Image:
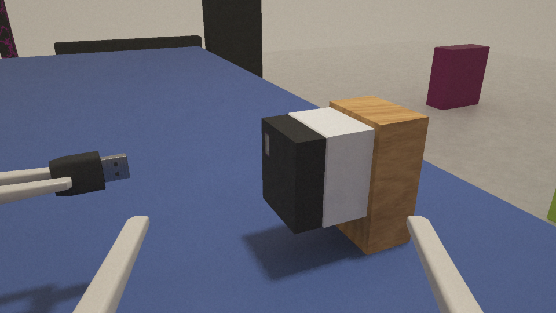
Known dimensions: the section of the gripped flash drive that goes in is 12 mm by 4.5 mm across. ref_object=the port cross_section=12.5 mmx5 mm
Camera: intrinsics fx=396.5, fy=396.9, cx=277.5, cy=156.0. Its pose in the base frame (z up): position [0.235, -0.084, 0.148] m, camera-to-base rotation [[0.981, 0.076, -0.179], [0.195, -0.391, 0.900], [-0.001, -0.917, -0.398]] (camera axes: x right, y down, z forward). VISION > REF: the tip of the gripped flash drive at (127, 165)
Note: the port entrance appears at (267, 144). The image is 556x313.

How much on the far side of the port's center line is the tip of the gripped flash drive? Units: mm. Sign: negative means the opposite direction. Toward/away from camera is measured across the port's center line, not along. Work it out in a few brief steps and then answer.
Tip at (127, 165), port at (267, 144)
Gap along the axis ≈ 76.2 mm
Pushed straight in, it lands at (267, 142)
Its miss has a component of 0.9 px toward the camera
Scale that way ≈ 0.63 px/mm
Offset = 0.9 / 0.63 = 1.4 mm
Final answer: -1.4
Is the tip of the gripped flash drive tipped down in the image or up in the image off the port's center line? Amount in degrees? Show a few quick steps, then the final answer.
Tip at (127, 165)
30 mm back along its center line: (60, 177)
If it were straight, that would be at (60, 176)
The difference has a component of 0.7 px down in the image
At about 2.13 px/mm, that's 0.7 / 2.13 = 0.3 mm
Its tail end leans asin(0.3 / 30) = 1° that way, so its tip points up in the image
Final answer: up, 1°
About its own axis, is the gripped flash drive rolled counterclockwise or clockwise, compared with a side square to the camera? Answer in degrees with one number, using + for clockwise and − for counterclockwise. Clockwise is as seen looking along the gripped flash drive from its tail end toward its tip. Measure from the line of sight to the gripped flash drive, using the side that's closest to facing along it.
+21
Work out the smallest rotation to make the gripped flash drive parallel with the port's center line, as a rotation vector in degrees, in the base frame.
[0, 0, -2]
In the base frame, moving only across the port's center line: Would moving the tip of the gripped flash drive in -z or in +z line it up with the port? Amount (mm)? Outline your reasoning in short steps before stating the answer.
Move down in the image ≈ 1.3 mm, along [0.23, -0.32, -0.92]
Move away from the camera ≈ 1.5 mm, along [-0.54, 0.74, -0.39]
z: 1.3 × -0.92 + 1.5 × -0.39 = -1.8 mm
Final answer: -z, 1.8 mm
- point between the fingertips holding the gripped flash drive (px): (71, 175)
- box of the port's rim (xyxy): [265, 132, 268, 155]
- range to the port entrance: 22.9 cm
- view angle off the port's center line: 69°
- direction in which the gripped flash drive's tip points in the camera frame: [0.89, -0.18, 0.41]
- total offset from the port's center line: 1.9 mm
